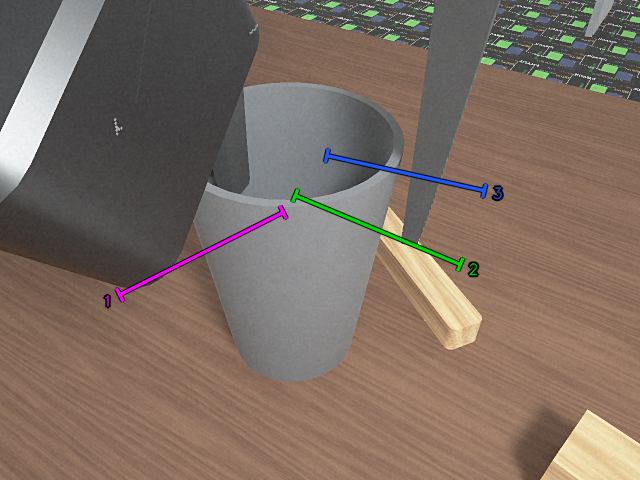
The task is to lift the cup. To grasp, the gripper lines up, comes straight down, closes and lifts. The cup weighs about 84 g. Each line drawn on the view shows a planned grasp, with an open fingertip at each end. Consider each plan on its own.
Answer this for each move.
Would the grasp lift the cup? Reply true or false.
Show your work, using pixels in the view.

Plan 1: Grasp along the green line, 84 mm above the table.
Open fingertips: (295, 195) and (460, 264)
Way in: clear.
The fingers overlap it by 28 mm from their tips.
Width at the pads: 6 mm
Once gripped, the pads press on it about 10° from head-on.
Weight: about 84 g
Center of mass: (291, 252), 38 mm horizontally from the middle of where it's gripped
The pads can hold that.
Answer: true

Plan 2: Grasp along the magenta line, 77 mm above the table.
Open fingertips: (119, 294) and (283, 212)
Way in: clear.
The fingers overlap it by 34 mm from their tips.
Width at the pads: 7 mm
Once gripped, the pads press on it head-on.
Weight: about 84 g
Center of mass: (291, 252), 38 mm horizontally from the middle of where it's gripped
The pads can hold that.
Answer: true
